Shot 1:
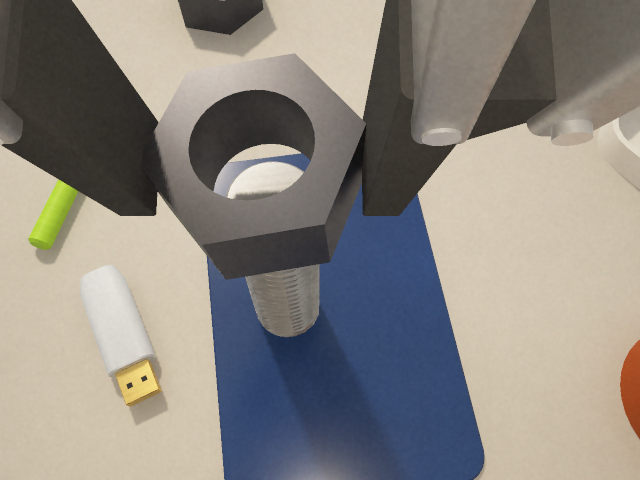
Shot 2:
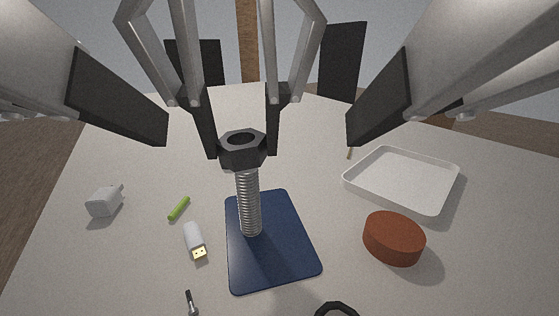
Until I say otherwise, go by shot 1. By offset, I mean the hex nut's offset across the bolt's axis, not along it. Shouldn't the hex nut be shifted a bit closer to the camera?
No

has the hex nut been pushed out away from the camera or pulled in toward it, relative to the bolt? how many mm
pulled in toward the camera, 5 mm

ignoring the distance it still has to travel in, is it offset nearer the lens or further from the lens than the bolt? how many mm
nearer the lens, 5 mm

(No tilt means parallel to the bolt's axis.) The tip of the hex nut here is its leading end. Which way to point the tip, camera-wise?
Toward the camera.

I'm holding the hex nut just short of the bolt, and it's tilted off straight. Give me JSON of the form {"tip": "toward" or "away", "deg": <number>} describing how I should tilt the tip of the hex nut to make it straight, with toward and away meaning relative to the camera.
{"tip": "toward", "deg": 3}

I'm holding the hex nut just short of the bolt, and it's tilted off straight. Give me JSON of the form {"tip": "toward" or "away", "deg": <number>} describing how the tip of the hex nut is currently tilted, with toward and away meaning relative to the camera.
{"tip": "away", "deg": 3}

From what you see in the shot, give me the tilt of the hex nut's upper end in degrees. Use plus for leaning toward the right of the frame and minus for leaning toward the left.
-4°

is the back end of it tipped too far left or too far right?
left

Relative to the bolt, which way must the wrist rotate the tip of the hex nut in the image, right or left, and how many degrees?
Left, 4 degrees

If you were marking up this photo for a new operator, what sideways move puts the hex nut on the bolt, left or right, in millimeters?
Right, 1 mm

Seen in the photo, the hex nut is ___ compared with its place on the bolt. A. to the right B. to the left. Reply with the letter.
B
